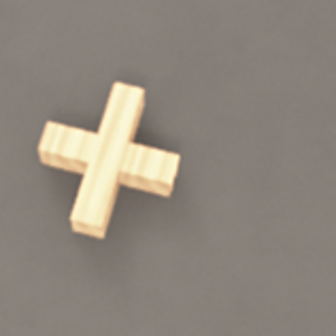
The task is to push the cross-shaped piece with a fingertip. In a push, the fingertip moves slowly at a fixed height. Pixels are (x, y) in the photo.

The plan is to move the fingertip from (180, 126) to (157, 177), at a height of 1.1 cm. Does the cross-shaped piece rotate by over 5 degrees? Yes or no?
Yes
